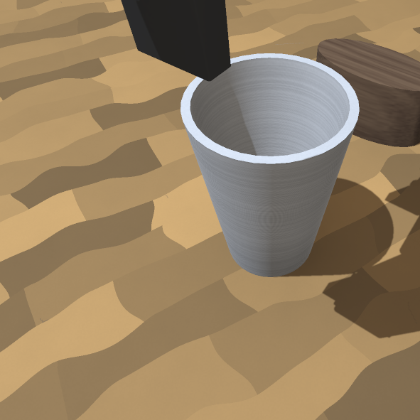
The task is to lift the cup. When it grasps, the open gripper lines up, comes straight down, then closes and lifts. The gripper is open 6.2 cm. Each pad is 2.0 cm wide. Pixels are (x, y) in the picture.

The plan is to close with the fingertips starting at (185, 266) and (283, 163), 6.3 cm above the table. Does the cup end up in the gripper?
Yes.
